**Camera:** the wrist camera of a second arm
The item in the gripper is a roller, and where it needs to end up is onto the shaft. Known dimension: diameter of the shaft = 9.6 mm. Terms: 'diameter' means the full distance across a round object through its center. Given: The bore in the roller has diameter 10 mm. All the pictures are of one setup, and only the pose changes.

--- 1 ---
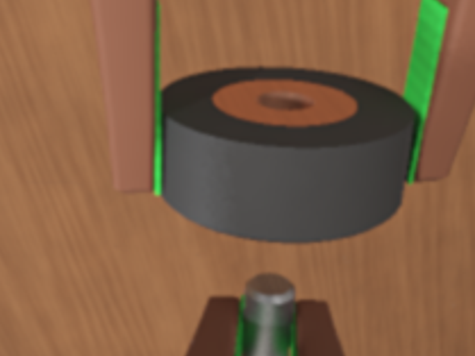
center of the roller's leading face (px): [279, 186]
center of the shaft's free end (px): [270, 284]
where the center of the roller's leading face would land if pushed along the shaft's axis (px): [271, 283]
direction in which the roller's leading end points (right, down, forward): [-0.04, 0.92, 0.40]

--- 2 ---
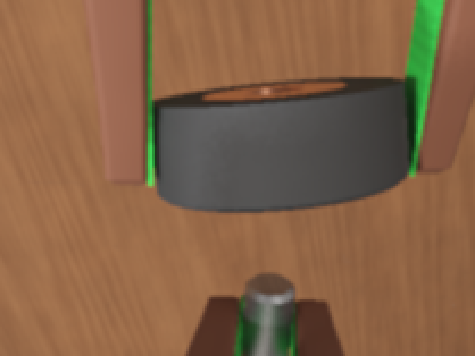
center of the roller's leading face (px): [281, 182]
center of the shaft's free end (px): [270, 284]
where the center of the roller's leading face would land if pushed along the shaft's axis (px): [273, 292]
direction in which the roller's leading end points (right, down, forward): [0.09, 0.98, 0.18]

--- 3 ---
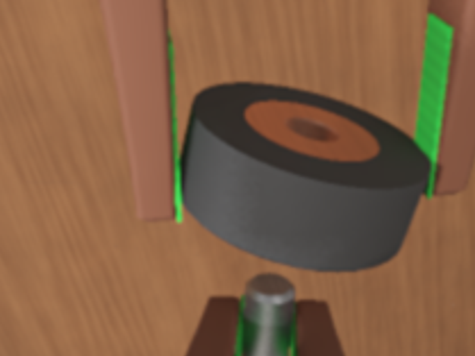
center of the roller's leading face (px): [288, 207]
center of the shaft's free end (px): [270, 284]
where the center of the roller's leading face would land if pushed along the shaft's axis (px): [282, 276]
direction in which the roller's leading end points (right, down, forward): [-0.23, 0.88, 0.41]

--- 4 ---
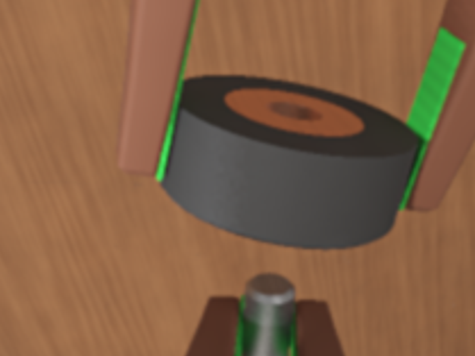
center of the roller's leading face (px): [275, 194]
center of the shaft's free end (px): [270, 284]
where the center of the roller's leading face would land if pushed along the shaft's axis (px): [269, 279]
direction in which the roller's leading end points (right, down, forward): [-0.18, 0.92, 0.35]

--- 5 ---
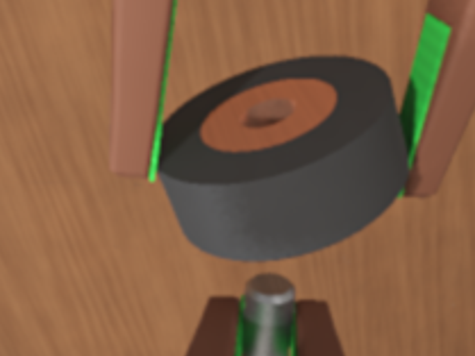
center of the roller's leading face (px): [291, 187]
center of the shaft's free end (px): [270, 284]
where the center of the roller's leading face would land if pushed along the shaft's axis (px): [284, 273]
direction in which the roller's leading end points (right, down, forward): [0.29, 0.82, 0.49]

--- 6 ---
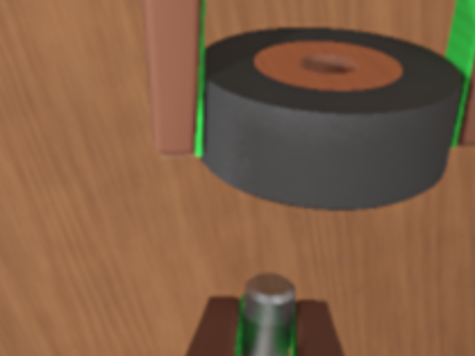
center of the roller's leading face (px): [320, 151]
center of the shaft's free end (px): [270, 284]
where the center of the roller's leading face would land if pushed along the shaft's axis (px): [306, 282]
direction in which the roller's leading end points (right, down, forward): [-0.03, 0.89, 0.46]

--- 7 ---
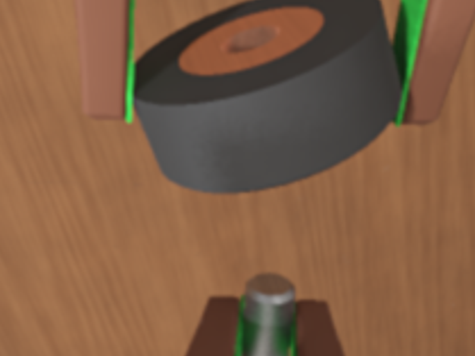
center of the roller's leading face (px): [277, 124]
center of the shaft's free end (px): [270, 284]
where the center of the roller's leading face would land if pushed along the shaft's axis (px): [265, 280]
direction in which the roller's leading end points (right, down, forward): [0.30, 0.83, 0.47]

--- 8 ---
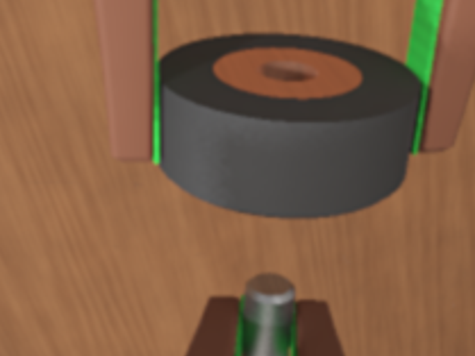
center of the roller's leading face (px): [280, 158]
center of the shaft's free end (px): [270, 284]
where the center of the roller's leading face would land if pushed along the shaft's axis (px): [270, 284]
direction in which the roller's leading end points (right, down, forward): [-0.05, 0.89, 0.45]
